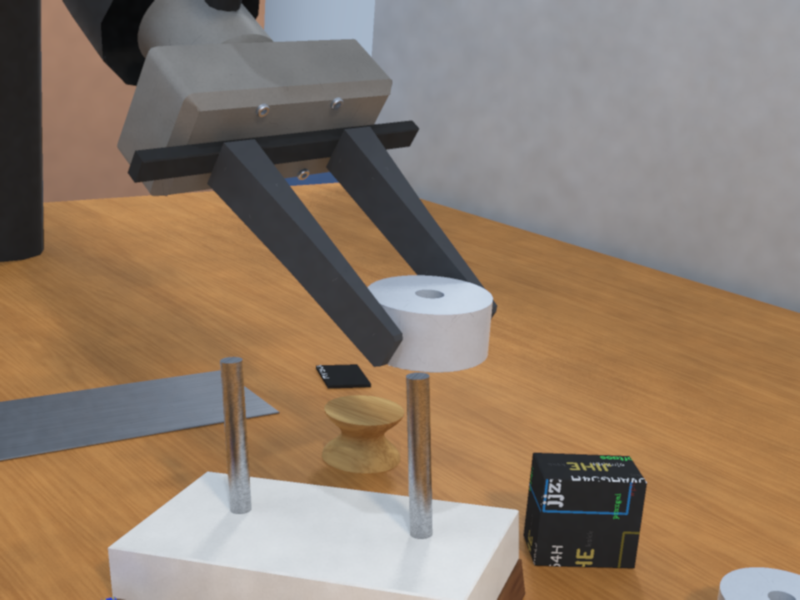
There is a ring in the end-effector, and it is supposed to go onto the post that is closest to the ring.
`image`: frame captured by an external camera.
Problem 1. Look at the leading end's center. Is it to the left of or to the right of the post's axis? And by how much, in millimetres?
2.9 mm right
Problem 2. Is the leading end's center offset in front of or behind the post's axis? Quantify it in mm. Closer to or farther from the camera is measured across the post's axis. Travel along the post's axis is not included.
2.7 mm behind
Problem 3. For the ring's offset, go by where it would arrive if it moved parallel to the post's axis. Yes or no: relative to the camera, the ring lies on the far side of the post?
Yes
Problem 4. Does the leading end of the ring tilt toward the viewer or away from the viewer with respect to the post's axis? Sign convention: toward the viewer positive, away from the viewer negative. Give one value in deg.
-4
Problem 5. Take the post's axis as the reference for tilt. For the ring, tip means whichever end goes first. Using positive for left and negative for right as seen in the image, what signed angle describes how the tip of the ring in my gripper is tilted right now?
5°
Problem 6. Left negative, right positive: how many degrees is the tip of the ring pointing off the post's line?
-5°
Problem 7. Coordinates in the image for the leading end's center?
[425, 349]
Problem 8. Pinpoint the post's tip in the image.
[417, 376]
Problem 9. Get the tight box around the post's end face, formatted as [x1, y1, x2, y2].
[405, 372, 429, 379]
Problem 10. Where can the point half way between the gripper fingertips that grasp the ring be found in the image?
[440, 338]
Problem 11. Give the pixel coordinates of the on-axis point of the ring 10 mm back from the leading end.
[427, 321]
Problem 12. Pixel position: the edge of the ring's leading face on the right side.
[487, 353]
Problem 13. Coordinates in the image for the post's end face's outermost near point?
[417, 379]
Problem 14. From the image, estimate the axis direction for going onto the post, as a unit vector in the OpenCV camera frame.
[0.03, 0.97, 0.24]
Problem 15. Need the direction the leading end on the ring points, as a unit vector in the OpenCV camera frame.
[-0.06, 0.95, 0.31]
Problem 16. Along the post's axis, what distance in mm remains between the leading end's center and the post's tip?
8.4 mm
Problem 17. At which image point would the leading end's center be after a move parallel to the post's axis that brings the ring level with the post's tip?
[426, 373]
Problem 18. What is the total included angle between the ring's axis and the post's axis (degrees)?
6
